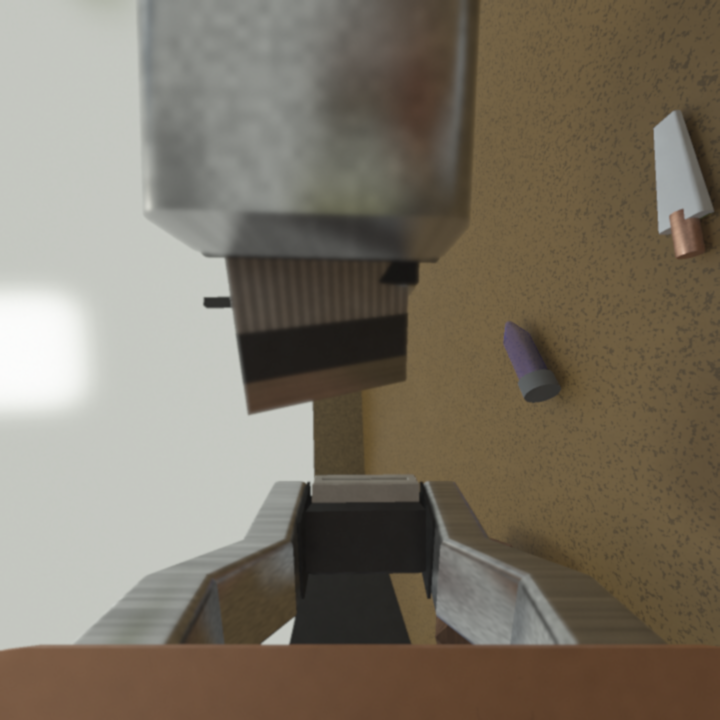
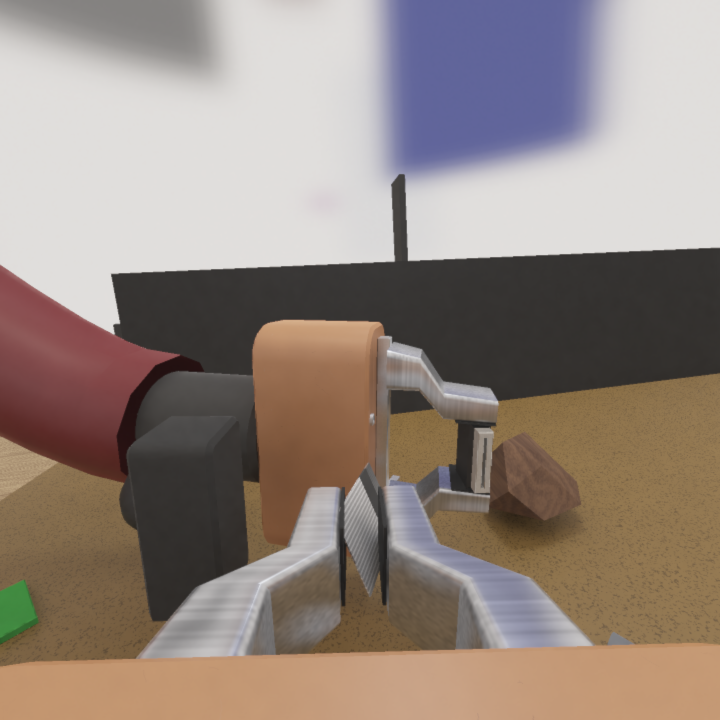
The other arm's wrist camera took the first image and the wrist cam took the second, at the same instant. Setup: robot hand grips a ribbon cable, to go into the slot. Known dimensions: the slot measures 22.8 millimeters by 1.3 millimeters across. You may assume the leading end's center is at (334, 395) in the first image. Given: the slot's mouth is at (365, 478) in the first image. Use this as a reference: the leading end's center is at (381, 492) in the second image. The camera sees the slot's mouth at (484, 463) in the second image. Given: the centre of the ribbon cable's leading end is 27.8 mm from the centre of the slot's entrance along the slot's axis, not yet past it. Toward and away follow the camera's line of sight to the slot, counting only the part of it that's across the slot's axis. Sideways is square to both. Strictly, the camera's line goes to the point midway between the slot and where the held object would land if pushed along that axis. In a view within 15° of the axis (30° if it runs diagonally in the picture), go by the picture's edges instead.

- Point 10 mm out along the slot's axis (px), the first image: (365, 441)
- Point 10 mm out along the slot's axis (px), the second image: (494, 476)
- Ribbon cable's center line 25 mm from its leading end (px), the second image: (358, 543)
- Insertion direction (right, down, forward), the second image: [-0.02, -0.20, 0.98]
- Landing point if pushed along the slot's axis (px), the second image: (376, 453)
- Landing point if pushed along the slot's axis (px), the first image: (334, 602)
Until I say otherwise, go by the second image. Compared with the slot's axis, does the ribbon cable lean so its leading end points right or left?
Right
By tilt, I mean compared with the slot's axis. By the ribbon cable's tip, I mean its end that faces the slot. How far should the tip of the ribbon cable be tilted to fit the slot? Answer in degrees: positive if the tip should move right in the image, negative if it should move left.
-17°
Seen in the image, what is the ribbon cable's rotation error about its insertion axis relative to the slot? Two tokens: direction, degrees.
anticlockwise 24
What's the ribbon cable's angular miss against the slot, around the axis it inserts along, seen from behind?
24 degrees counterclockwise
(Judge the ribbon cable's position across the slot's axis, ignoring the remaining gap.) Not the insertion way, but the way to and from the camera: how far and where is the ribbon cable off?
23.9 mm too close to the camera
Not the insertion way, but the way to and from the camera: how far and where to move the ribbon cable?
23.9 mm farther from the camera
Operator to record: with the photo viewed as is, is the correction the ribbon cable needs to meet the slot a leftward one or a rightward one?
Rightward
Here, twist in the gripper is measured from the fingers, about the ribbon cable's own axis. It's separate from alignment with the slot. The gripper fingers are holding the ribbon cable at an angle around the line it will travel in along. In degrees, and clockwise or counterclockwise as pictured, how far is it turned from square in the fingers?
24 degrees, counterclockwise
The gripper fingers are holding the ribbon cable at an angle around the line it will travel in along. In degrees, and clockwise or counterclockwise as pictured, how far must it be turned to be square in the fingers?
24 degrees, clockwise
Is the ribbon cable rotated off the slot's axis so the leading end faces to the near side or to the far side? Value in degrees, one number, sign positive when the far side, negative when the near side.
+9
